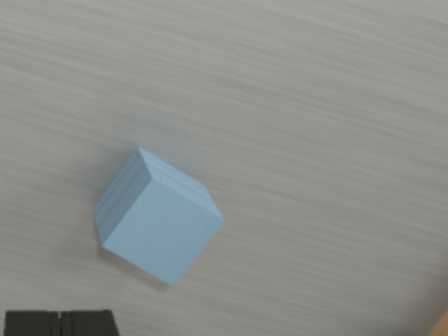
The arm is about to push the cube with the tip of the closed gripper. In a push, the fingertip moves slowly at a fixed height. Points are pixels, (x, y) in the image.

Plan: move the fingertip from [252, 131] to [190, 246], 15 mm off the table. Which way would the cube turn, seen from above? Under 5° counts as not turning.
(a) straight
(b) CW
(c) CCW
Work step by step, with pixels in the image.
In the image, it goes mostly down.
The center of mass is at [154, 214].
The push's line passes right of the center of mass.
Pushing down, right of the center of mass, turns it clockwise.
Answer: b
